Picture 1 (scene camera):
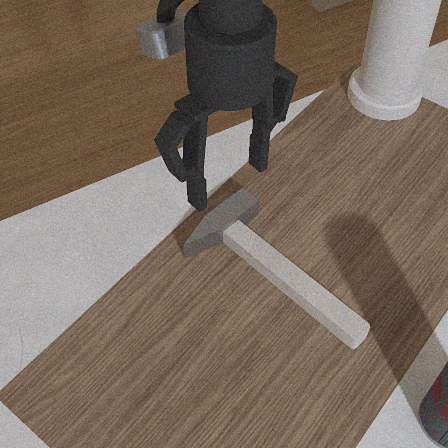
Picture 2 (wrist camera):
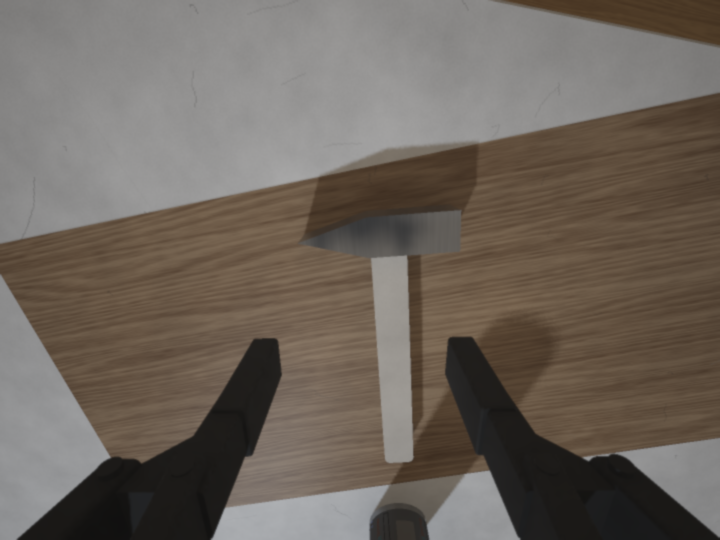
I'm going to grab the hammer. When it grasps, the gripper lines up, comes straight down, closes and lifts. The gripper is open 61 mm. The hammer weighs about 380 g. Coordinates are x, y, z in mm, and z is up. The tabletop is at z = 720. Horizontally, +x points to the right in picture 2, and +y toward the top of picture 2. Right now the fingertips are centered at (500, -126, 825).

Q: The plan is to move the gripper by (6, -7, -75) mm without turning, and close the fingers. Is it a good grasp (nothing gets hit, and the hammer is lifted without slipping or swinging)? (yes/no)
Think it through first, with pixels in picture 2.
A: Open fingertips: (321, 294) and (423, 293)
Their height above the table: 30 mm
Way in: clear.
Between the pads: nothing. They close 12 mm short of it.
Answer: no

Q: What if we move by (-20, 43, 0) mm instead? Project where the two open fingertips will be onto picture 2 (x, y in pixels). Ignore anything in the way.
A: (208, 243) and (396, 241)

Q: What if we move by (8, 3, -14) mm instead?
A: (307, 332) and (457, 331)

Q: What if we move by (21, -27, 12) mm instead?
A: (335, 440) and (505, 439)

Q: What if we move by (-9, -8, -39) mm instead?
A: (282, 324) and (406, 323)
